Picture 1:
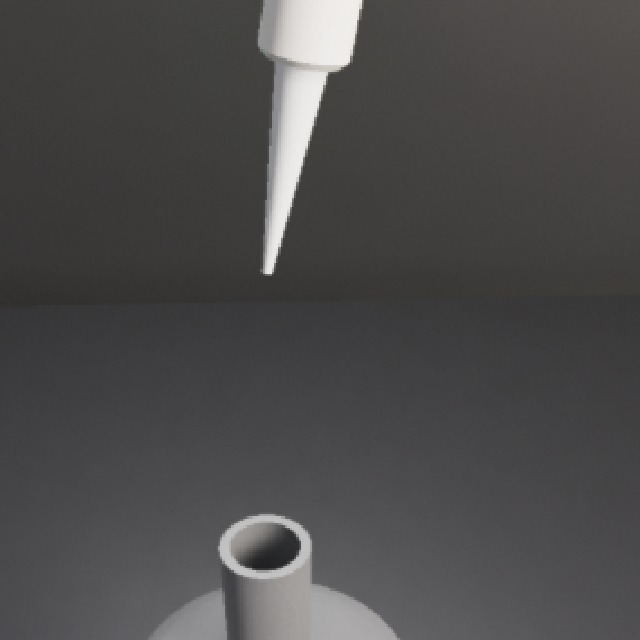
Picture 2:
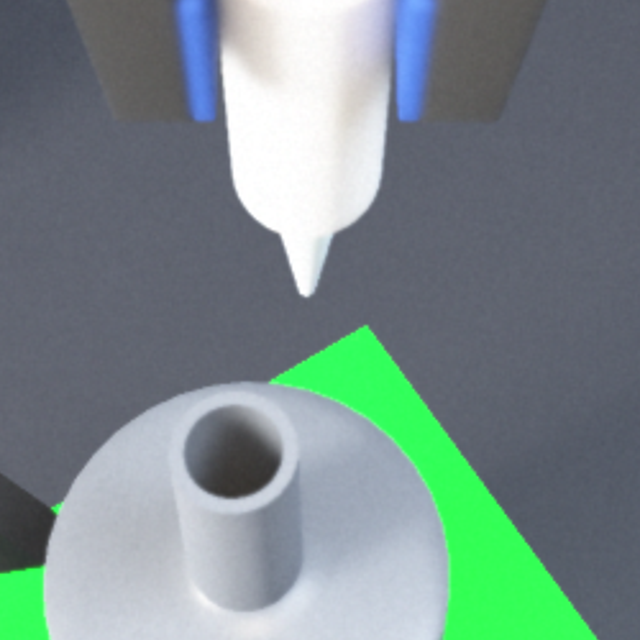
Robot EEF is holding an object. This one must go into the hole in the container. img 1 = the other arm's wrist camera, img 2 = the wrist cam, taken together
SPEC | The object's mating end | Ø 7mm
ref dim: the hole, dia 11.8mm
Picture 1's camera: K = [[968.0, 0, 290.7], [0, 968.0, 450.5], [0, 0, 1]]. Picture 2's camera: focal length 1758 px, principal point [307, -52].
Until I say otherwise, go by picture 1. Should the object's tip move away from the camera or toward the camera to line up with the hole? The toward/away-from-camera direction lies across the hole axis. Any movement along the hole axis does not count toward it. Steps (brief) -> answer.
Picture 1: lower end at [266, 272], hole at [265, 546]
Picture 2: lower end at [307, 288], hole at [233, 451]
Let g be the gap along the axis, d the offset away from picture 1's camera, and s the offset to the right in picture 1
s ≈ 2.0 mm
In picture 1 it looks 39.5 mm out along the axis: 0.73 g + 0.69 d - 0.01 s = 39.5
In picture 2 it looks 8.8 mm across the axis (right is positive): 0.93 d - 0.37 s = 8.8
Solving: g = 44.4 mm, d = 10.3 mm
=> Toward
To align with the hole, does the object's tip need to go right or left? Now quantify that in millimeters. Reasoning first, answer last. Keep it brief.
Lower end at [266, 272], hole at [265, 546]
Gap along the axis ≈ 44.7 mm
Pushed straight in, it lands at [275, 504]
Its miss has a component of 11.5 px right
Scale that way ≈ 5.91 px/mm
Offset = 11.5 / 5.91 = 1.9 mm
=> 1.9 mm left
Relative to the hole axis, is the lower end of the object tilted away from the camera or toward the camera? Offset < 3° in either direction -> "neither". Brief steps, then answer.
If it were straight, the object would be seen about 63° from end-on
It's seen about 67° from end-on
Its tail end leans 67 - 63 = 4° away from the camera, so its lower end points toward the camera
=> Toward
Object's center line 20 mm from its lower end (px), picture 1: [290, 134]
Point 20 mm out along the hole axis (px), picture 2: [224, 370]
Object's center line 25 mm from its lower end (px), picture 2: [307, 192]
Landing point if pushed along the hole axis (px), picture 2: [314, 485]
